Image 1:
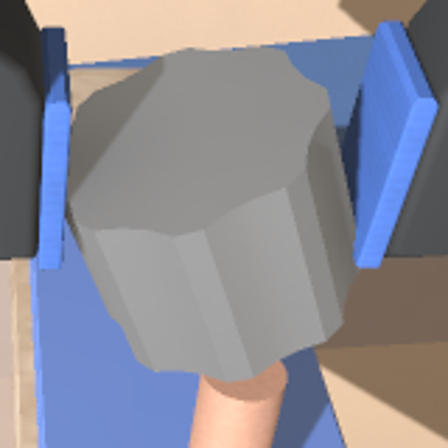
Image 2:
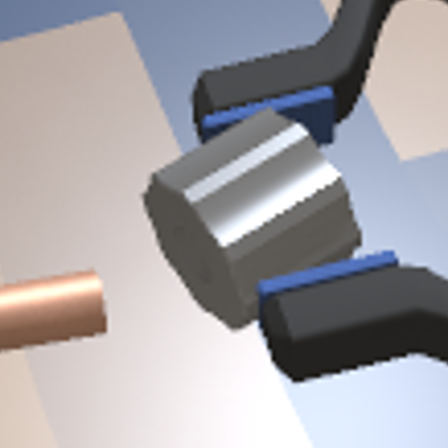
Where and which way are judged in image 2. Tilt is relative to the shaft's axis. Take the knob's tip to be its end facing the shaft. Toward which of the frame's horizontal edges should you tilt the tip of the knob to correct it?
Toward the top edge
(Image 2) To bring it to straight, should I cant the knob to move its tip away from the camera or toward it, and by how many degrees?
Tip away from the camera, 7.3°
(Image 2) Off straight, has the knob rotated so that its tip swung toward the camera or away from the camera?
Toward the camera
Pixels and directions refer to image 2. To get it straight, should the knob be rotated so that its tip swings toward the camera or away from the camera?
Away from the camera
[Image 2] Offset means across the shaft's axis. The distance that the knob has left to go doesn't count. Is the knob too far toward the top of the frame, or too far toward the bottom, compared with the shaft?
Too far toward the top
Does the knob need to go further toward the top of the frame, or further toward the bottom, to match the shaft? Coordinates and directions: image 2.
Further toward the bottom
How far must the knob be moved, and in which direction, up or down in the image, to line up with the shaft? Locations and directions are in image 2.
4.0 mm down
